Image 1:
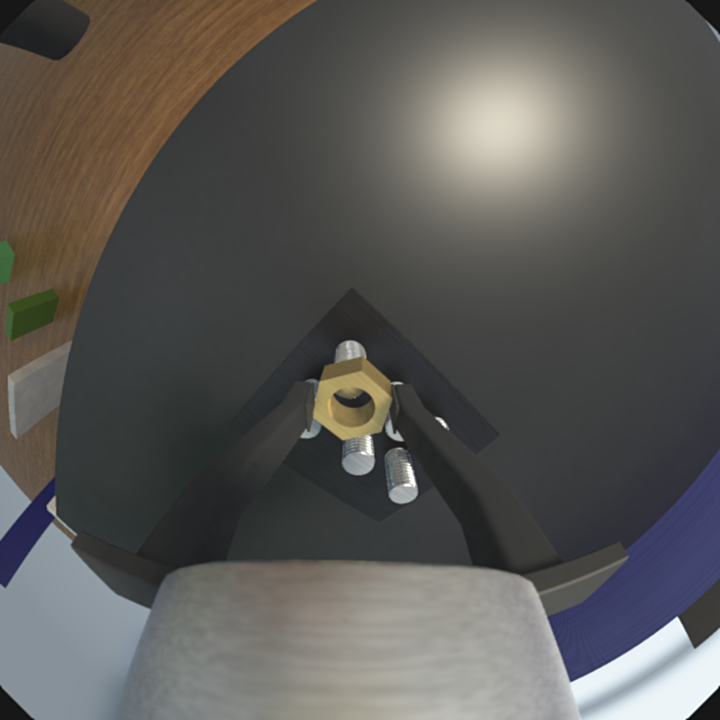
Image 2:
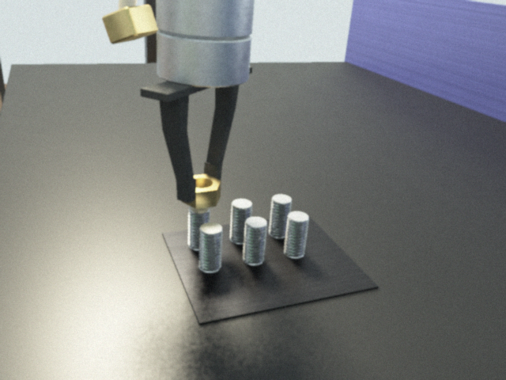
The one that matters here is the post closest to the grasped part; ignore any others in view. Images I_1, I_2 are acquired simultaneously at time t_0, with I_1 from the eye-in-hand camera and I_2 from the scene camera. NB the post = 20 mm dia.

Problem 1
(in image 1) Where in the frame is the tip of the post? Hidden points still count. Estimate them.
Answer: (348, 382)

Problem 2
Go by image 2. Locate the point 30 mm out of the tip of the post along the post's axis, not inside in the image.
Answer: (200, 178)

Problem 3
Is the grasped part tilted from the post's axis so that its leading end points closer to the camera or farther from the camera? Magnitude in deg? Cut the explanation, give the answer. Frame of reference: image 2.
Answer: 2.1 degrees farther

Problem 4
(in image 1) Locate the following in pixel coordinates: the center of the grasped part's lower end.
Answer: (353, 389)

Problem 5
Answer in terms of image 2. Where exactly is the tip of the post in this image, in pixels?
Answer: (199, 208)

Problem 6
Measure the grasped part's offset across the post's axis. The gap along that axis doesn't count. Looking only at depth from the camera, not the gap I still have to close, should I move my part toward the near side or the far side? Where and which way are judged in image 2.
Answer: Toward the near side.

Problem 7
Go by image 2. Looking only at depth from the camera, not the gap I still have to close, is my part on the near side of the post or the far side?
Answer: It's on the far side.

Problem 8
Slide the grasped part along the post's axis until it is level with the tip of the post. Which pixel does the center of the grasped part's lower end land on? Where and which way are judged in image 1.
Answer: (353, 382)

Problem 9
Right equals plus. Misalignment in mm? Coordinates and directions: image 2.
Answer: 1 mm

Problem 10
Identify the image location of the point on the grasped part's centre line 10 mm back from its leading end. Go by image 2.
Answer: (201, 189)

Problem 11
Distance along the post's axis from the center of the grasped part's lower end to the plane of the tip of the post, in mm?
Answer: 8 mm

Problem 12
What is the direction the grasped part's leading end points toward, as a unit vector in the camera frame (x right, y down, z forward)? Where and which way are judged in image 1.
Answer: [0.03, -0.38, 0.93]

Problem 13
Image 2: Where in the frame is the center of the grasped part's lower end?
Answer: (201, 199)

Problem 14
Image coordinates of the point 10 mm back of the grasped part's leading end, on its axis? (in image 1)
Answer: (352, 400)

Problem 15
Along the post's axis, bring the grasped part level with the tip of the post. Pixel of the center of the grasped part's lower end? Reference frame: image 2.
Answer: (201, 207)

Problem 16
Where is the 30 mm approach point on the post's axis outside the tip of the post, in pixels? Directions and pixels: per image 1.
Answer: (347, 413)

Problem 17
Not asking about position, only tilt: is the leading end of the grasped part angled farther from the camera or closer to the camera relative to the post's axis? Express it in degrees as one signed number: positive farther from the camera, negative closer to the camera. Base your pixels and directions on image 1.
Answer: -0.6

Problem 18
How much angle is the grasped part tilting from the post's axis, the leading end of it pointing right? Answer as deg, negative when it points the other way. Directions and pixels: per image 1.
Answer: 2.1

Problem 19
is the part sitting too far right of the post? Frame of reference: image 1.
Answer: yes

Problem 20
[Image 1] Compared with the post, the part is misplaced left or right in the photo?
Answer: Right
